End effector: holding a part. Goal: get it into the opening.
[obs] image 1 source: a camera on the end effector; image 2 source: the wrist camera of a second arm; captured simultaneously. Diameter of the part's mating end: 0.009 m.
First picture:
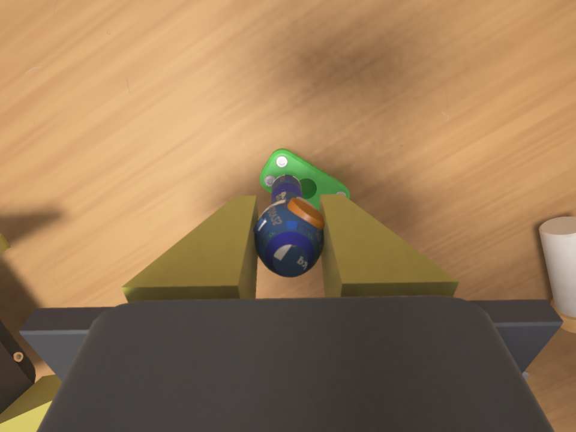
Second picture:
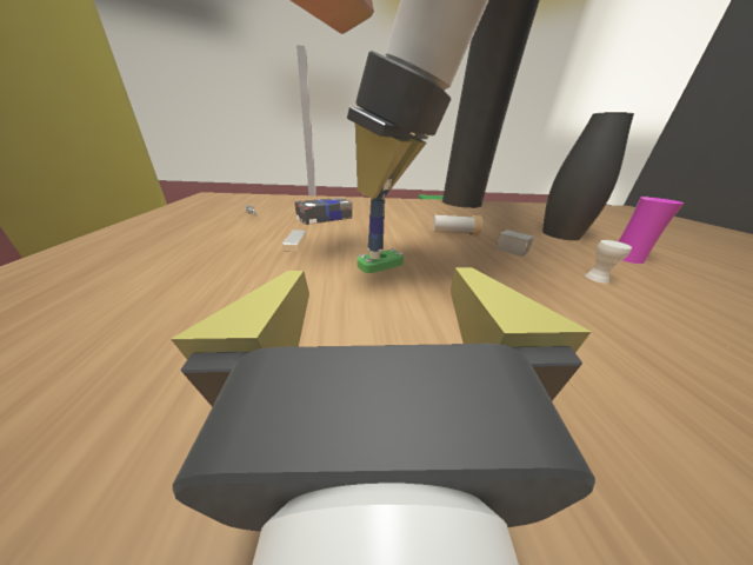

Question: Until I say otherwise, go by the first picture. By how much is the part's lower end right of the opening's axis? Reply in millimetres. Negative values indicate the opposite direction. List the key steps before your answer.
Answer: Leading end at (286, 185), opening at (306, 188)
Gap along the axis ≈ 1.9 mm
Pushed straight in, it lands at (286, 184)
Its miss has a component of 19.9 px left
Scale that way ≈ 2.08 px/mm
Offset = 19.9 / 2.08 = 9.6 mm
=> -9.6
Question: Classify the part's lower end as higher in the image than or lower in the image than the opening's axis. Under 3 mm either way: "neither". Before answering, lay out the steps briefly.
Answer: Leading end at (286, 185), opening at (306, 188)
Gap along the axis ≈ 1.9 mm
Pushed straight in, it lands at (286, 184)
Its miss has a component of 4.2 px up in the image
Scale that way ≈ 2.04 px/mm
Offset = 4.2 / 2.04 = 2.1 mm
=> neither
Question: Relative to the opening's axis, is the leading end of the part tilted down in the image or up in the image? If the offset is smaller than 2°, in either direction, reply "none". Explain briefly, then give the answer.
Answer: Leading end at (286, 185)
50 mm back along its center line: (288, 218)
If it were straight, that would be at (288, 218)
The difference has a component of 0.0 px up in the image
At about 2.86 px/mm, that's 0.0 / 2.86 = 0.0 mm
Its back end leans asin(0.0 / 50) = 0° that way
=> none
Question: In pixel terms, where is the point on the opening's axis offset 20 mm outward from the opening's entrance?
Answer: (309, 199)
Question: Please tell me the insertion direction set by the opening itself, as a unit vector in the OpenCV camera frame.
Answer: [-0.02, -0.31, 0.95]
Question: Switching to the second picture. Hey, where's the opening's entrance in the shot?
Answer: (381, 255)
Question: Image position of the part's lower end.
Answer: (375, 257)
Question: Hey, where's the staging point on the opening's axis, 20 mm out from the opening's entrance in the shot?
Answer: (382, 234)
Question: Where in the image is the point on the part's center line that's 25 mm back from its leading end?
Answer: (376, 229)
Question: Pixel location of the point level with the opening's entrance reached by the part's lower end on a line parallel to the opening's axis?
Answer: (374, 259)
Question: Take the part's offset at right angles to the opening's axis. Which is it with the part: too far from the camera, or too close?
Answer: Too close to the camera, 8.0 mm.
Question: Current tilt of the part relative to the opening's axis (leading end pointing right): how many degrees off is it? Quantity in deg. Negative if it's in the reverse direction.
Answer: 0
